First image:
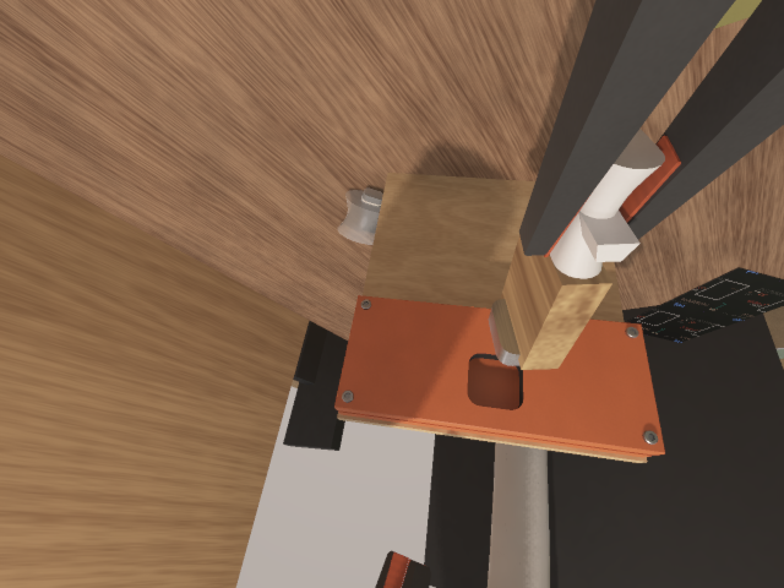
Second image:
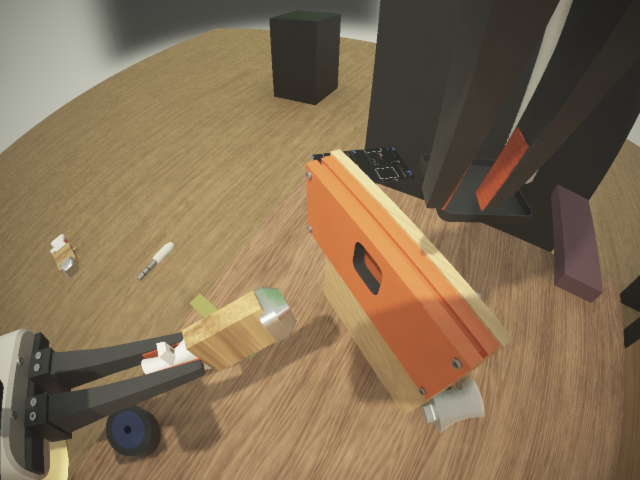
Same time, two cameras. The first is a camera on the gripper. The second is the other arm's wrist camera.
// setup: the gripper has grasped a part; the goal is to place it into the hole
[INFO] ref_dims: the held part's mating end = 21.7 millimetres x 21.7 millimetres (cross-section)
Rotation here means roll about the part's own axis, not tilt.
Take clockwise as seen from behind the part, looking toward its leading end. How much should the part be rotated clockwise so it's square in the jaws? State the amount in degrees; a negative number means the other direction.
0
